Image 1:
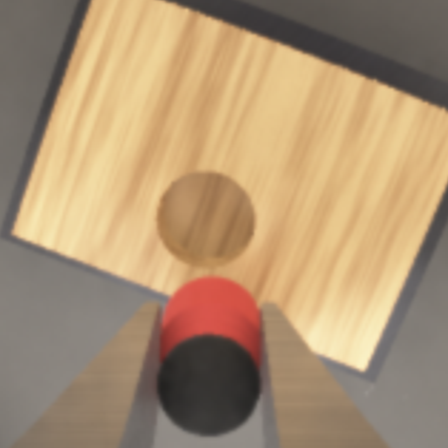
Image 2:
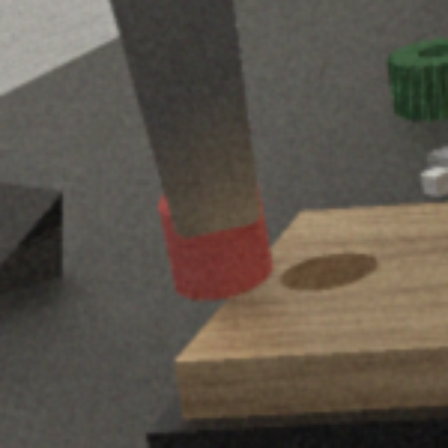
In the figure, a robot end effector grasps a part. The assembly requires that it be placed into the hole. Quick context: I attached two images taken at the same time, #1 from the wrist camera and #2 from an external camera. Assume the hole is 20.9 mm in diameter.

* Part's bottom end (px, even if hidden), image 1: (211, 322)
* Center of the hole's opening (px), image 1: (205, 220)
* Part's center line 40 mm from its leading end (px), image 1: (208, 396)
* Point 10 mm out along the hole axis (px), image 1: (200, 229)
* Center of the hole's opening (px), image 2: (328, 271)
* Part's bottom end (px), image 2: (224, 278)
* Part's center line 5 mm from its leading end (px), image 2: (220, 256)
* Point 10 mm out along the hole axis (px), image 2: (322, 227)
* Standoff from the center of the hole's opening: 3 mm
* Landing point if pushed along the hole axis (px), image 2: (227, 293)
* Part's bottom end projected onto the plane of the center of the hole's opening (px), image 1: (213, 317)

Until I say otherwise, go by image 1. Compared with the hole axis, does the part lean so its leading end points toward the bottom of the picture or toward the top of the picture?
Up

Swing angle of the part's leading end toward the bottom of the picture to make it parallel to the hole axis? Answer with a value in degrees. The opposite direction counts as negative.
2

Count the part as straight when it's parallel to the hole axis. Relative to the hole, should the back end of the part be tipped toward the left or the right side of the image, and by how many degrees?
Toward the left side, 5 degrees

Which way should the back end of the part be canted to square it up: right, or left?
It should be canted left.

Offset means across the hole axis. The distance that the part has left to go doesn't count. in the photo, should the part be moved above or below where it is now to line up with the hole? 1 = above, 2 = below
1
